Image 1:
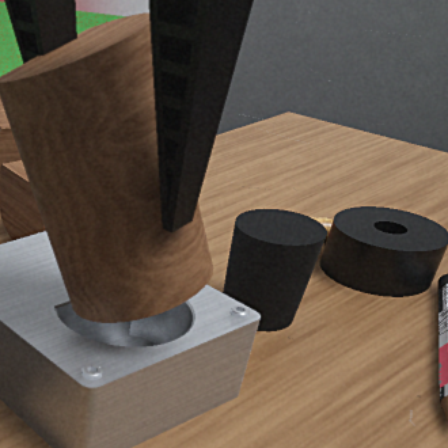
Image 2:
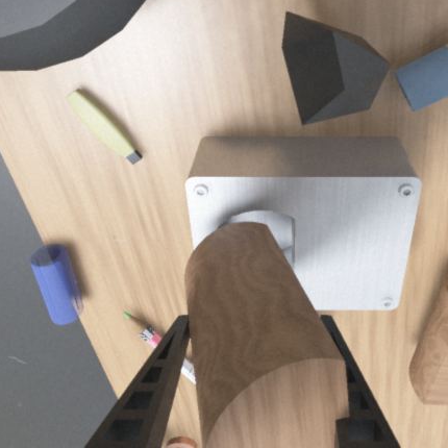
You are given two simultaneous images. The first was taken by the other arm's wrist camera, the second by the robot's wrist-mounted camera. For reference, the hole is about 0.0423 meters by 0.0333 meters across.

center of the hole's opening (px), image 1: (123, 308)
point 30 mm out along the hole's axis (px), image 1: (136, 219)
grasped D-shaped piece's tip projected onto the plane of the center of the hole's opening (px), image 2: (244, 249)
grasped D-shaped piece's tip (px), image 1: (140, 284)
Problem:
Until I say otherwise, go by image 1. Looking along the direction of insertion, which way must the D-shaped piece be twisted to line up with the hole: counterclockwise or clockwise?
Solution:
clockwise
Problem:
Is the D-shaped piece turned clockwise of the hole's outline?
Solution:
No.
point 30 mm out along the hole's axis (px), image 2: (259, 317)
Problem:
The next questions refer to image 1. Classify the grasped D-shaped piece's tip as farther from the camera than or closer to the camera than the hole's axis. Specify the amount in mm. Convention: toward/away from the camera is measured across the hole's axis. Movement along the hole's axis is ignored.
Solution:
6.6 mm closer
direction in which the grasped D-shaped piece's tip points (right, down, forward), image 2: [-0.27, -0.23, 0.93]
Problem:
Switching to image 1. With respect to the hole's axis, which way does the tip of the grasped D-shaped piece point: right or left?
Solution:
right
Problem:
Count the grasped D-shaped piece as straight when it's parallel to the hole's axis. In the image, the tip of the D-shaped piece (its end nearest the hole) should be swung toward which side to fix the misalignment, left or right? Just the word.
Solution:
left
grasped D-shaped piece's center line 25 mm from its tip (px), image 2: (256, 315)
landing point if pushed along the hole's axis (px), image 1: (134, 320)
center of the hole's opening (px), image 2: (262, 253)
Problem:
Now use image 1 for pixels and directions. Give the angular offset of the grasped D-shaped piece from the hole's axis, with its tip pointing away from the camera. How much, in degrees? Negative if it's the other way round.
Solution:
-0.3
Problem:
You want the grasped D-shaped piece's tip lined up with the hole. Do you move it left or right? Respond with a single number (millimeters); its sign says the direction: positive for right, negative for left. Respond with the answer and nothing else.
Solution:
-3.7
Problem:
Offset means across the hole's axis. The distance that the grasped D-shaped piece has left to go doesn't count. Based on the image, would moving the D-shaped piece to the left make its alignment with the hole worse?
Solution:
No
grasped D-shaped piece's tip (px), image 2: (241, 273)
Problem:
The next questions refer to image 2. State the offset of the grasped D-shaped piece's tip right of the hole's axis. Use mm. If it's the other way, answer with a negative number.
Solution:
-7.4
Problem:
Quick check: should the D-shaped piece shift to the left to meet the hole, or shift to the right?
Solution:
It should shift to the right.
